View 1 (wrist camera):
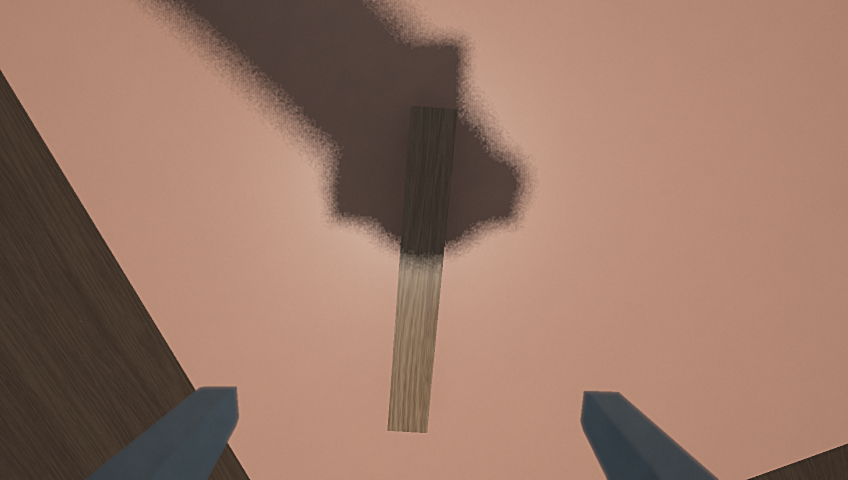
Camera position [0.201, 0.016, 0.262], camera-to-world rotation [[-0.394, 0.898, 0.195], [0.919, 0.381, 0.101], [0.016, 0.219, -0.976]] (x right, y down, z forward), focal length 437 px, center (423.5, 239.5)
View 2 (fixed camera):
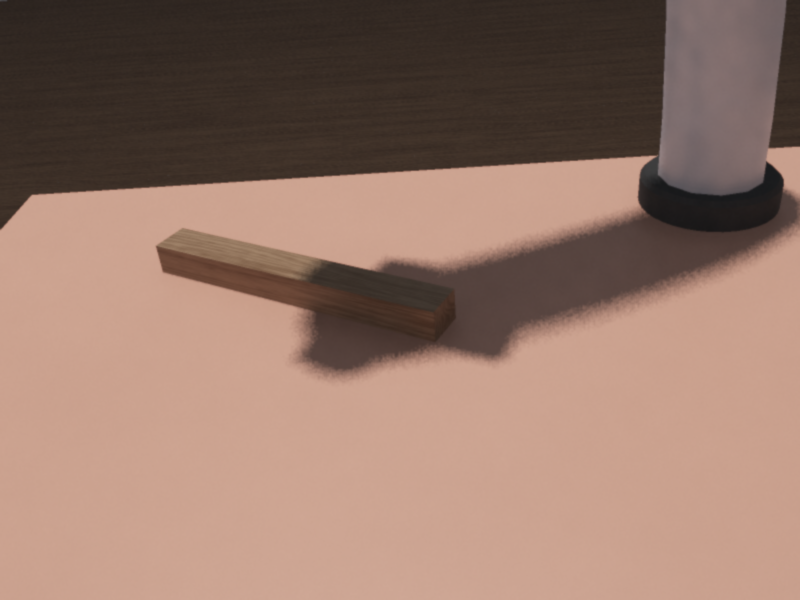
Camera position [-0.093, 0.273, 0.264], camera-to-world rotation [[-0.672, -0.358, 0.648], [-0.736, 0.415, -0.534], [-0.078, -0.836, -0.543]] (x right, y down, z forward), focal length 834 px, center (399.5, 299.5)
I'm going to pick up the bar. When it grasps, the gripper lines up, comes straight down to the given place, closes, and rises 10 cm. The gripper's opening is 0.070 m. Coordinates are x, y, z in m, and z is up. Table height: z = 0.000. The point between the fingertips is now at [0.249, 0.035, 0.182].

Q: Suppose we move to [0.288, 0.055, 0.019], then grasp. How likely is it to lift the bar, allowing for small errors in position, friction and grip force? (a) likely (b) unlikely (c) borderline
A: c

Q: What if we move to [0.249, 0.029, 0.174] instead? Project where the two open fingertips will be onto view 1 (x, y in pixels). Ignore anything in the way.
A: [227, 370] and [544, 374]

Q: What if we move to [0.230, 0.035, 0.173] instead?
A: [282, 303] and [608, 309]
